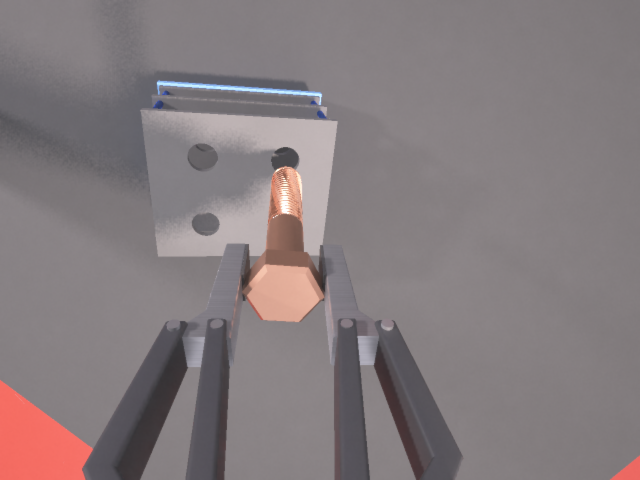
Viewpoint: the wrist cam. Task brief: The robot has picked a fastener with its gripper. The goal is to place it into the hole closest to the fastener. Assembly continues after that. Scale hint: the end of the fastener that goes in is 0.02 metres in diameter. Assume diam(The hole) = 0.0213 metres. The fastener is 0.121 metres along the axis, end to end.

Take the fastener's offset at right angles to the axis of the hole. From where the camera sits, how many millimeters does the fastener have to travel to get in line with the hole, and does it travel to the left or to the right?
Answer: 2.6 mm, to the right
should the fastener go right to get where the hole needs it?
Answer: yes
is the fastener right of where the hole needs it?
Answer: no
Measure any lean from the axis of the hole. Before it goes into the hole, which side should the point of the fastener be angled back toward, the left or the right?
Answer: It should be angled back toward the left.
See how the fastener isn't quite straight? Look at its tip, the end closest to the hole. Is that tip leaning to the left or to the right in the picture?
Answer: Right
